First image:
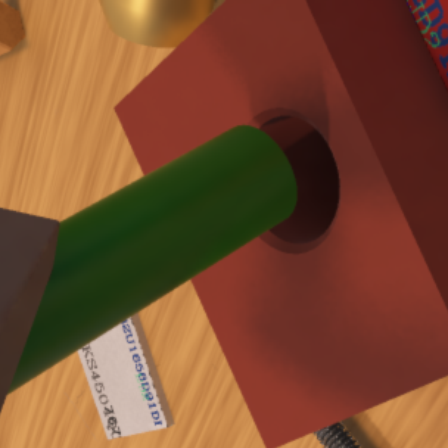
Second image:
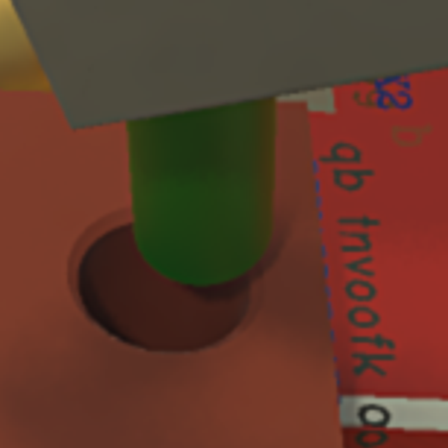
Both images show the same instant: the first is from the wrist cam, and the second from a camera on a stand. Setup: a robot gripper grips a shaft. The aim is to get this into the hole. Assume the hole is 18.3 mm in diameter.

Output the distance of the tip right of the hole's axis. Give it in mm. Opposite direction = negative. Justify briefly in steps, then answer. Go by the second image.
Tip at (203, 224), hole at (165, 277)
Gap along the axis ≈ 7.2 mm
Pushed straight in, it lands at (192, 270)
Its miss has a component of 24.4 px right
Scale that way ≈ 9.65 px/mm
Offset = 24.4 / 9.65 = 2.5 mm
So: 2.5

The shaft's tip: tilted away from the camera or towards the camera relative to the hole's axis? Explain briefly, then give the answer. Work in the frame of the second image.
If it were straight, the shaft would be seen about 43° from end-on
It's seen about 30° from end-on
Its rear end leans 43 - 30 = 13° towards the camera, so its tip points away from the camera
So: away

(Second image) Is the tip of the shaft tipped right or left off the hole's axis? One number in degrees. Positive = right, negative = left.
7

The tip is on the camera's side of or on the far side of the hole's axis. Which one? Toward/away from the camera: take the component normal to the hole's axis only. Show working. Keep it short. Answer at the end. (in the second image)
The second image: tip at (203, 224), hole at (165, 277)
The first image: tip at (258, 174), hole at (284, 182)
Let g be the gap along the axis, d the offset away from the second image's camera, and s the offset to the right in the second image
s ≈ 2.5 mm
In the second image it looks 6.0 mm out along the axis: 0.66 g + 0.75 d - 0.01 s = 6.0
In the first image it looks -1.8 mm across the axis (down is positive): -1.0 d - 0.06 s = -1.8
Solving: g = 7.3 mm, d = 1.6 mm
So: far side
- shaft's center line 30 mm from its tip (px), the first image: (86, 275)
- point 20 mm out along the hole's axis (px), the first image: (180, 206)
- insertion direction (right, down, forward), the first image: [0.68, -0.27, 0.69]
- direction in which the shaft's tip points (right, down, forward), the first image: [0.68, -0.50, 0.54]
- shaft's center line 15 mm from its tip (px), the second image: (201, 147)
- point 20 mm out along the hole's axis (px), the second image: (195, 144)
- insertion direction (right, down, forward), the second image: [0.01, 0.56, 0.83]
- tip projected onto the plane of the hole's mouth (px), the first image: (294, 166)

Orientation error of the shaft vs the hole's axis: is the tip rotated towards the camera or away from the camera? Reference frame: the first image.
towards

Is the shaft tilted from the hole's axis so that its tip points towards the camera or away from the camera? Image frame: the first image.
towards

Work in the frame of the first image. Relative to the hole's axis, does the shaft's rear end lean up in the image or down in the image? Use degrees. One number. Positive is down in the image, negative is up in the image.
14

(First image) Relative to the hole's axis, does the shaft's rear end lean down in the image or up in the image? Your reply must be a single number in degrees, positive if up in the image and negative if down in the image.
-14
